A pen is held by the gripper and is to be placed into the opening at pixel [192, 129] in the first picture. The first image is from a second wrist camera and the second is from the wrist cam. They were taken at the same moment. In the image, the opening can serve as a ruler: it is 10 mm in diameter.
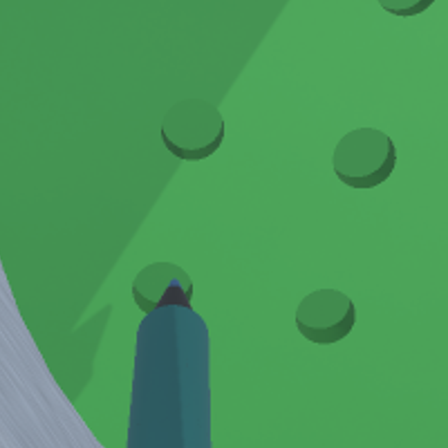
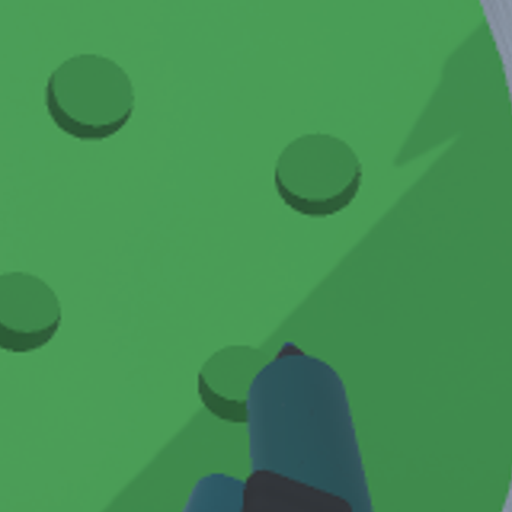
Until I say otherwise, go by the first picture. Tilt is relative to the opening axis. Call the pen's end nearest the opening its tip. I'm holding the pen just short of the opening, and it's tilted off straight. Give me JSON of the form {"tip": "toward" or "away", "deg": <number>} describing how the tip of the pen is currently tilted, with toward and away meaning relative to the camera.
{"tip": "toward", "deg": 3.7}

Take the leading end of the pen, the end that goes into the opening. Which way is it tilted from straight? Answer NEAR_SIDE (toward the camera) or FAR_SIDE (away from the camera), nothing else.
NEAR_SIDE

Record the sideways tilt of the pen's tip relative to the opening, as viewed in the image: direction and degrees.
Right, 1.8°

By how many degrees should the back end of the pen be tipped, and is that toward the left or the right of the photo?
1.8°, toward the right.

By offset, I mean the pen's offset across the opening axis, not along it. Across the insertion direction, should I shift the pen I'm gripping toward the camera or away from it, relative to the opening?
I should shift it toward the camera.

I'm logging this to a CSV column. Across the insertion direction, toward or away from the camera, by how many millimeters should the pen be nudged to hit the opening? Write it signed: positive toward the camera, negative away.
15.4

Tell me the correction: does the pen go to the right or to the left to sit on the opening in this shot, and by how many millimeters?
To the right, 4.1 millimeters

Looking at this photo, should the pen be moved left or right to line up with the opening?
It should be moved right.
